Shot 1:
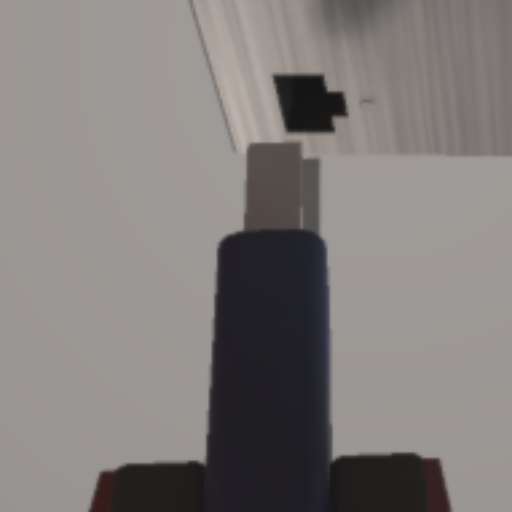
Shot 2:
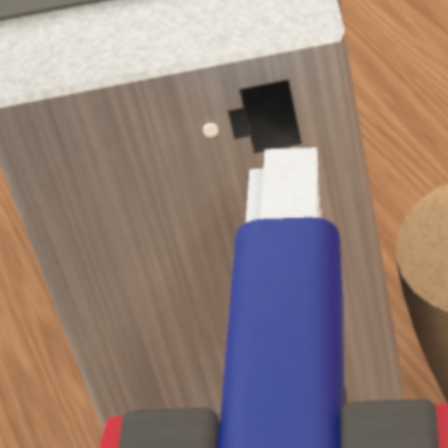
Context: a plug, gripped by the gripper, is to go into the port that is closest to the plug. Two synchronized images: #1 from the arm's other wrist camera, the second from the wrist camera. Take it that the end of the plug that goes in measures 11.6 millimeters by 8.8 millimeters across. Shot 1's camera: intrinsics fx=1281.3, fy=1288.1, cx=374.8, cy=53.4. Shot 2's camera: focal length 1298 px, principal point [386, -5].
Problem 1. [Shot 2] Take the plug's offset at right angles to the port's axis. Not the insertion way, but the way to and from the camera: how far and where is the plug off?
1.2 mm too far from the camera
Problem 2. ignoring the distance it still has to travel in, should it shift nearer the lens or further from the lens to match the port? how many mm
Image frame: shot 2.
nearer the lens, 1.2 mm
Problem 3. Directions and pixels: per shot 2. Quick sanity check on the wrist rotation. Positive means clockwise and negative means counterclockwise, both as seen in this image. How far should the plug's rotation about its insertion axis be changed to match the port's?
-5°
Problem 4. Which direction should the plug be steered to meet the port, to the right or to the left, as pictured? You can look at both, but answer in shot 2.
It should be steered to the left.
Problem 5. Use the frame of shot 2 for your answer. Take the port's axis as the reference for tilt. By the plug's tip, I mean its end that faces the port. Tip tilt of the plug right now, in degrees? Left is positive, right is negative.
-8°
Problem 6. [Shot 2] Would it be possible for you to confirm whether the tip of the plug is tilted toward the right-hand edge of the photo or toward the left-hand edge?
It is tilted toward the right-hand edge.
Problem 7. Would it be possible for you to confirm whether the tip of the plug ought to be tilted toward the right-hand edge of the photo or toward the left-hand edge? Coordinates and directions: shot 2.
It ought to be tilted toward the left-hand edge.
